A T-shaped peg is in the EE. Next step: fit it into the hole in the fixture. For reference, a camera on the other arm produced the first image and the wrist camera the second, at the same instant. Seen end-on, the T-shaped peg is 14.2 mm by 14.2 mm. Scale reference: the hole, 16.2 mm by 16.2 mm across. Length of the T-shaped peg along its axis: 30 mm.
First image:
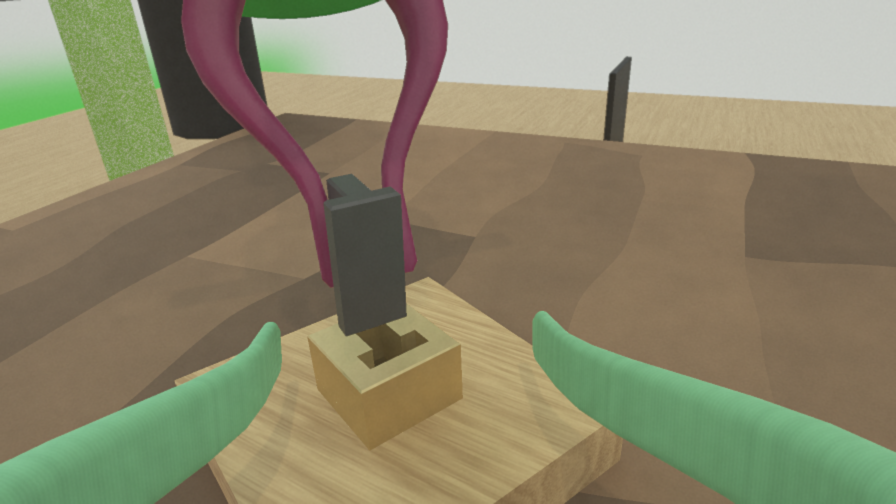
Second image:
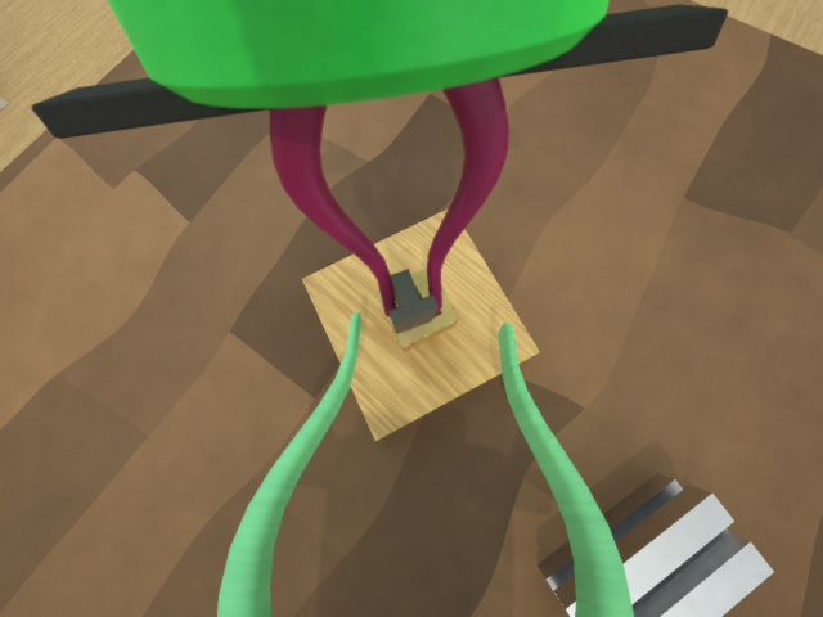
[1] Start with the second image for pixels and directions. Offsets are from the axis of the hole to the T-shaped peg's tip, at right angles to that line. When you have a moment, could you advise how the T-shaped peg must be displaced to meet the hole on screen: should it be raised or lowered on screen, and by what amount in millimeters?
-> Raised, 4.9 mm

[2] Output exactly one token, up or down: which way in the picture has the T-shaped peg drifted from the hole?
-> down

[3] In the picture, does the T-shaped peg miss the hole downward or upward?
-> It misses downward in the picture.

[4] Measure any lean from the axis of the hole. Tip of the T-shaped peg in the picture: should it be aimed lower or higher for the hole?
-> lower

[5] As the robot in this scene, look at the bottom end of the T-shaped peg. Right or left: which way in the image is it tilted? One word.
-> left

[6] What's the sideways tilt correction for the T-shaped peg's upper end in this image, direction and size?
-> Left, 2°

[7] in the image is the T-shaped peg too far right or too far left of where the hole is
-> too far left

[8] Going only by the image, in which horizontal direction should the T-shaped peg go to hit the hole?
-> Rightward

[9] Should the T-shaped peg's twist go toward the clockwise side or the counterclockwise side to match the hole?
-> counterclockwise

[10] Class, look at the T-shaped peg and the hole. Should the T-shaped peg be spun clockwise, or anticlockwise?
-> anticlockwise

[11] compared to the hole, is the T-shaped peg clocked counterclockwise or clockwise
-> clockwise
